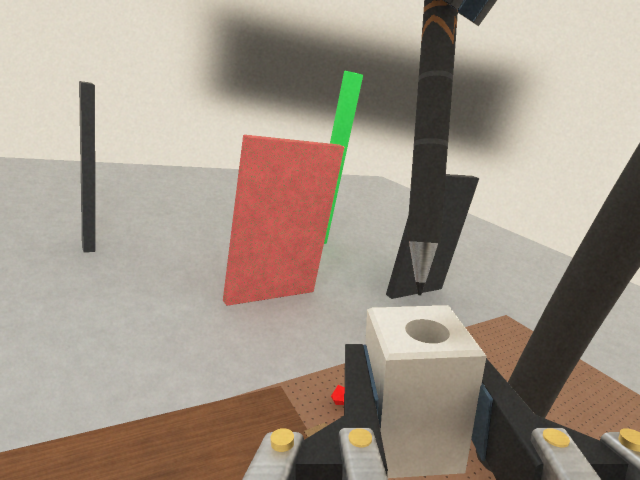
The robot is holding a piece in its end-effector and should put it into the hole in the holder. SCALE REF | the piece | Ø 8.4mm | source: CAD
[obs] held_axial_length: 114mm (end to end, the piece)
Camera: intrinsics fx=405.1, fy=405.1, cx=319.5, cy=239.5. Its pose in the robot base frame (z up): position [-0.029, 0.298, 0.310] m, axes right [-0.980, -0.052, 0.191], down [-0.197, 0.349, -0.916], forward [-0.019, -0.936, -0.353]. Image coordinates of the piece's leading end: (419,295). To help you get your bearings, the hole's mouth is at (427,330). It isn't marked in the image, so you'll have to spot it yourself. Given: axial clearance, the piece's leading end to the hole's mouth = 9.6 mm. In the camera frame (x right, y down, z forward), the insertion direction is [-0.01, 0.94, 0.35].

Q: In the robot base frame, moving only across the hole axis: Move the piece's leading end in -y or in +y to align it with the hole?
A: +y
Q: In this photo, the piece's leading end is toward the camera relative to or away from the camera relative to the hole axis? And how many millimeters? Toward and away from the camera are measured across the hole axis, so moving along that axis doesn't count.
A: away, 1 mm
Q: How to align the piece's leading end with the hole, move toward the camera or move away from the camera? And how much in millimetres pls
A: toward, 1 mm
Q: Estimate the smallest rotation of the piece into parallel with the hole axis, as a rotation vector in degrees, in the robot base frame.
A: [-20, 3, 4]
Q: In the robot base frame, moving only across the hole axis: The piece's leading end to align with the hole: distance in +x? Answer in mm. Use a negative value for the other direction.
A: -3
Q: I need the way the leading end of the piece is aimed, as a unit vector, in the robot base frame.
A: [-0.13, 0.34, -0.93]
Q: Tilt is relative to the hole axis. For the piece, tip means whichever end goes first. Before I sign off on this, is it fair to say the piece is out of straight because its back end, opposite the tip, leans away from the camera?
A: Yes
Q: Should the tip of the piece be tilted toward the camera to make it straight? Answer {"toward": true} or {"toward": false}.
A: {"toward": false}
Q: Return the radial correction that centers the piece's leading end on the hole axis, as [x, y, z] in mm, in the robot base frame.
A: [-2.6, 1.2, 0.5]
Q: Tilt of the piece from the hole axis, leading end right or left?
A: right
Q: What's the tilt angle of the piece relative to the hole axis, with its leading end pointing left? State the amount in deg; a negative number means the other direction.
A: -2
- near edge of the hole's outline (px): (426,342)
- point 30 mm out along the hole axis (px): (440,220)
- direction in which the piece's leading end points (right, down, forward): [-0.07, 1.00, 0.01]
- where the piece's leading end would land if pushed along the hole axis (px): (416,327)
